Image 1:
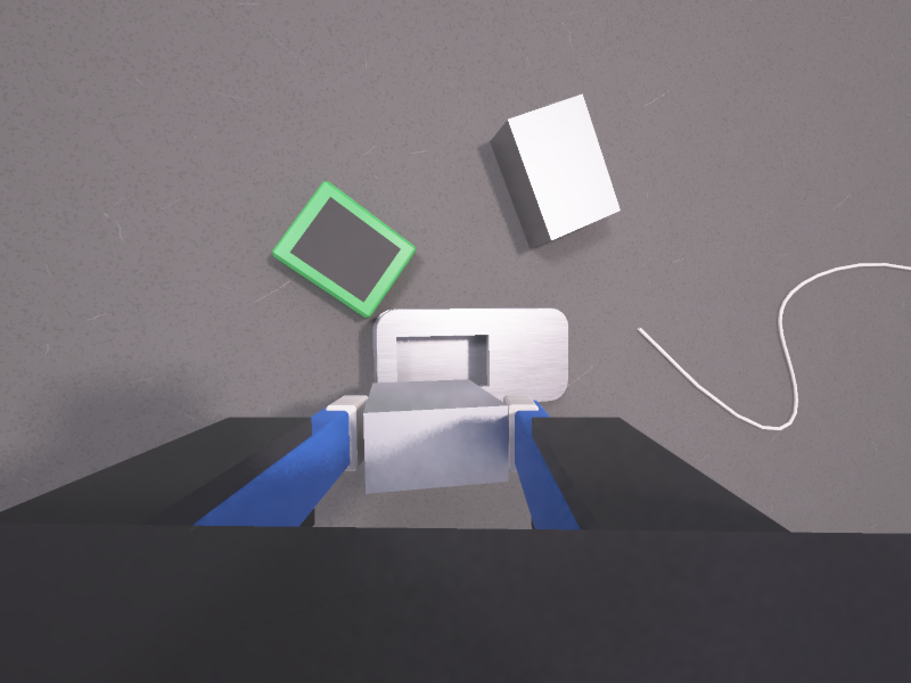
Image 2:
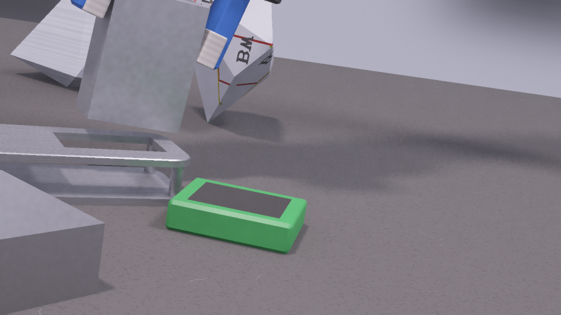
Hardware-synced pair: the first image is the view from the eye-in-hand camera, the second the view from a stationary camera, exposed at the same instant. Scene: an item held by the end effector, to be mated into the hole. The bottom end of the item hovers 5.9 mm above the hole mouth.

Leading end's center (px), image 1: (422, 407)
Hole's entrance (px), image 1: (444, 362)
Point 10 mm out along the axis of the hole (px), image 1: (450, 365)
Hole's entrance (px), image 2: (109, 141)
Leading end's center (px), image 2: (127, 119)
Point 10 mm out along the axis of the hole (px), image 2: (112, 118)
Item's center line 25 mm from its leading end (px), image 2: (140, 63)
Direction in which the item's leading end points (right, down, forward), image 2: [-0.26, 0.94, 0.20]
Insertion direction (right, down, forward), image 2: [-0.16, 0.96, 0.23]
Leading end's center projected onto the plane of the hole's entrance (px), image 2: (125, 132)
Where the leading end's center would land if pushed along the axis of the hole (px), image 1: (419, 404)

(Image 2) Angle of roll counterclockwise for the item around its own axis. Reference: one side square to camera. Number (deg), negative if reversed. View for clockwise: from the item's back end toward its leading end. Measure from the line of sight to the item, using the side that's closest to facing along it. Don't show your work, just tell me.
18.3

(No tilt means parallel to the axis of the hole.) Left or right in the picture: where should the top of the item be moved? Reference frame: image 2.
Left

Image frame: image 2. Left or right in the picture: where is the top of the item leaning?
Right

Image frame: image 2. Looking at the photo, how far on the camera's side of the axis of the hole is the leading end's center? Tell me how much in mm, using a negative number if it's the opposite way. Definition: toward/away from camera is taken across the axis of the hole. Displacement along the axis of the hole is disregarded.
-20

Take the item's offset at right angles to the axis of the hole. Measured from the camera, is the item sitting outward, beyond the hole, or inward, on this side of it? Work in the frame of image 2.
Outward

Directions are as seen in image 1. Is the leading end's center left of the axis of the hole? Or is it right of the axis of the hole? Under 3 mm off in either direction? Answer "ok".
Left

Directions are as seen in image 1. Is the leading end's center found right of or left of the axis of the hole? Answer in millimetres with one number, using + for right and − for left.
-11
